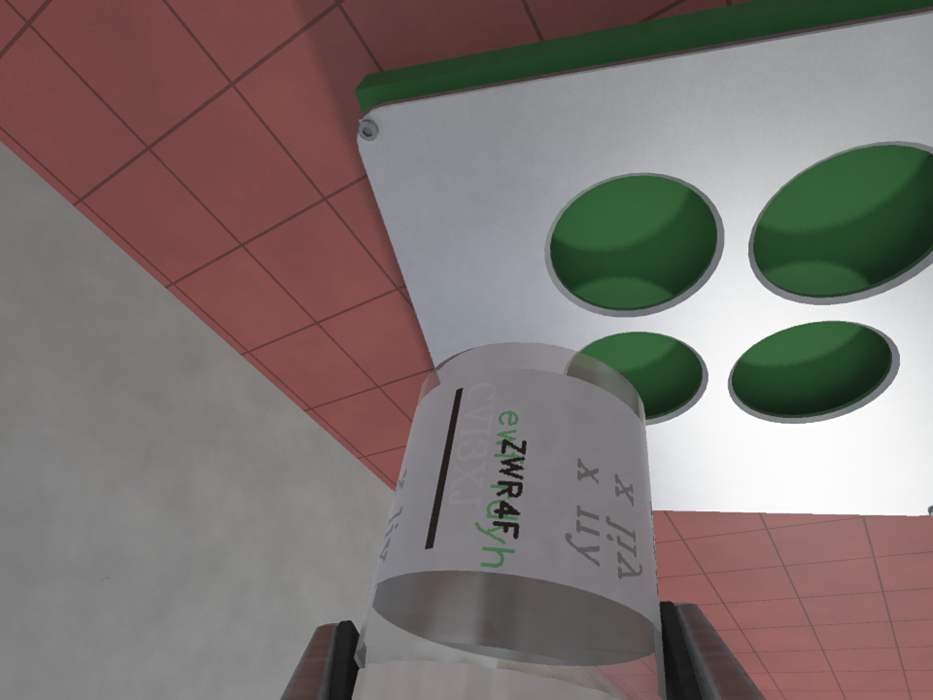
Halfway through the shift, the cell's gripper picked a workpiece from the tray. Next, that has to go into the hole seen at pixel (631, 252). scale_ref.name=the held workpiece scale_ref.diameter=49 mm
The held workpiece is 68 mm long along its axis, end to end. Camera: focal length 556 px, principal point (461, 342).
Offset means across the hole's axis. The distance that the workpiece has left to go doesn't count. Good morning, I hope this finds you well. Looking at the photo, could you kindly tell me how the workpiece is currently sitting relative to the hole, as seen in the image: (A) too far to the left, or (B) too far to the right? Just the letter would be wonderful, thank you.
A

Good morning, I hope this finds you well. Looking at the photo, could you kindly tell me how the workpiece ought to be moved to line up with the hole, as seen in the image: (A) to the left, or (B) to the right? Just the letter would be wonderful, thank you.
B

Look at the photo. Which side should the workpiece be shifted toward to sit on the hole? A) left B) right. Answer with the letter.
B

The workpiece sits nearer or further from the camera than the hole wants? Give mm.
Nearer, 8.4 mm.

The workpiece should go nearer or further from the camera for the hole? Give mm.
Further, 8.4 mm.

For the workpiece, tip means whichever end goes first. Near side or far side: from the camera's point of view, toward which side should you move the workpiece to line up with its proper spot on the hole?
Far side

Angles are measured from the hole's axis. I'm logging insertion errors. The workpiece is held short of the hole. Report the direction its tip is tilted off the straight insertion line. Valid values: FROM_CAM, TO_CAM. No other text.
TO_CAM

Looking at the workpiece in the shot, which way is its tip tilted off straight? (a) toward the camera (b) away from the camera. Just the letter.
a

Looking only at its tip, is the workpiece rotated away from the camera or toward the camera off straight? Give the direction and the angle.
Toward the camera, 4°
